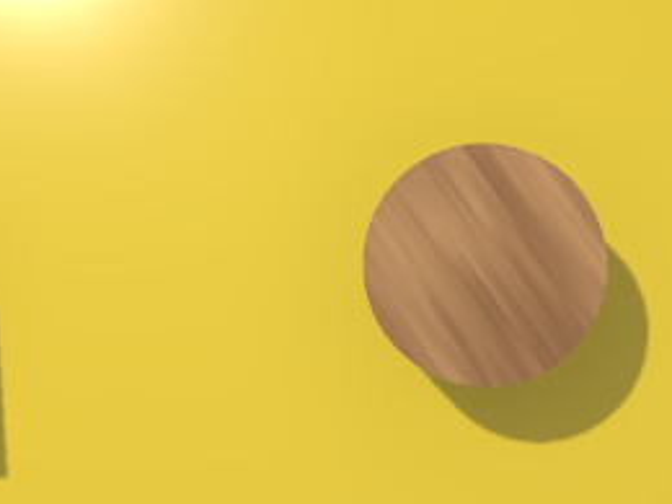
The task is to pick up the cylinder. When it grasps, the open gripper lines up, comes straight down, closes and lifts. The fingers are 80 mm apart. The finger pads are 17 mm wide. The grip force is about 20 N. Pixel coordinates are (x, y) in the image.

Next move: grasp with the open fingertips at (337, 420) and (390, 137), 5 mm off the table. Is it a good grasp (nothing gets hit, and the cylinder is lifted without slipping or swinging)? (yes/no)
no
